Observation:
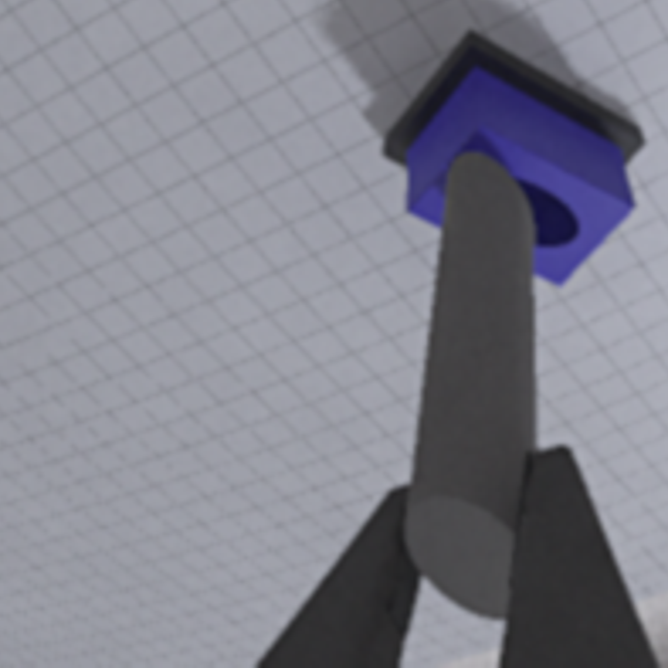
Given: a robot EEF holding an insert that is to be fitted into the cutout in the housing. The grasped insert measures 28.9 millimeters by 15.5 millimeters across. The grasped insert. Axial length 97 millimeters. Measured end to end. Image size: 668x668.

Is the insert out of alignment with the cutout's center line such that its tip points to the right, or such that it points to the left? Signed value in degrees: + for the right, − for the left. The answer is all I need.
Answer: 4
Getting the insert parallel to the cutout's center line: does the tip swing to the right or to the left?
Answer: Left
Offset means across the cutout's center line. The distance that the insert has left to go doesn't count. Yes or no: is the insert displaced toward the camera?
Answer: Yes
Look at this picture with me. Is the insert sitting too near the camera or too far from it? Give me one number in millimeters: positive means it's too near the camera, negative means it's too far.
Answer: +5 mm
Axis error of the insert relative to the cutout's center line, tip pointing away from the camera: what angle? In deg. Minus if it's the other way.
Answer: 8
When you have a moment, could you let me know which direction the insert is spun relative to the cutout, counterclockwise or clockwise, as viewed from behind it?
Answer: Clockwise
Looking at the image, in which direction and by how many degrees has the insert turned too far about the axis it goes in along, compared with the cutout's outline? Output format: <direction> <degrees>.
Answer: clockwise 33
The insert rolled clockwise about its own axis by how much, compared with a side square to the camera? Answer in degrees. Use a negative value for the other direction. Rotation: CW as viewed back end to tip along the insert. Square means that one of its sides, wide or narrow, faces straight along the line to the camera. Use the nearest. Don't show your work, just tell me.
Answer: -25
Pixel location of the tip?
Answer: (490, 209)
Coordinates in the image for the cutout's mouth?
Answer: (522, 212)
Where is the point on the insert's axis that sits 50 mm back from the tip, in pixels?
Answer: (483, 357)
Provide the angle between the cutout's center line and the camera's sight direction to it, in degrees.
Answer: 39 degrees
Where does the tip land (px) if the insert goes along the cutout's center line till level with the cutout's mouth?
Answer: (489, 197)
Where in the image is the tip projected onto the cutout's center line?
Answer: (523, 224)
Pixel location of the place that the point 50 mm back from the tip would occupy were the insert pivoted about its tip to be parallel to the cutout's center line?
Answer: (506, 383)
